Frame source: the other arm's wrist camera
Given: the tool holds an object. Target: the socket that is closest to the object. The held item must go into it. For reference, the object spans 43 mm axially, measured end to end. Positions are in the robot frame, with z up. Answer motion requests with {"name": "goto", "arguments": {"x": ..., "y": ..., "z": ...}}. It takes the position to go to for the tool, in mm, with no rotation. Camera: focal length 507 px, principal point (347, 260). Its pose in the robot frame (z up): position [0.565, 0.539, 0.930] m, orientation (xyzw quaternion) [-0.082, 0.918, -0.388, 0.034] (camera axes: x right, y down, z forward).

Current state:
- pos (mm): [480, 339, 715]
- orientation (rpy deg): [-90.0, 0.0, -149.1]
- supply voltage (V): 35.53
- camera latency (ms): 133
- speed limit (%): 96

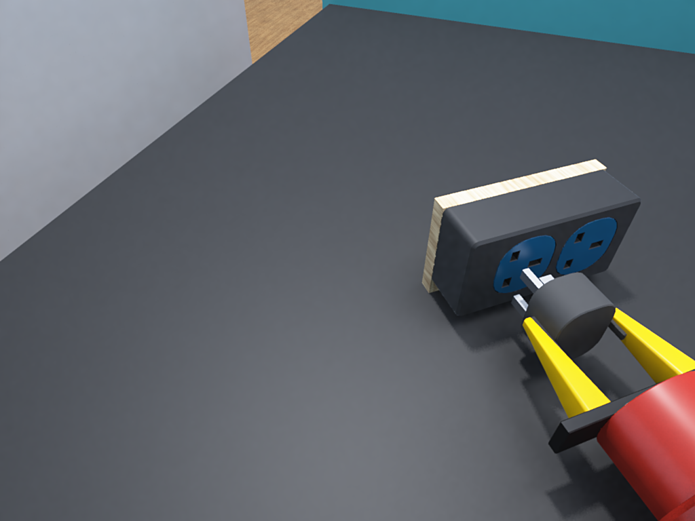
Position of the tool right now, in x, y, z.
[480, 339, 715]
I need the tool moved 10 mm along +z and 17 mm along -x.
{"name": "goto", "arguments": {"x": 463, "y": 339, "z": 725}}
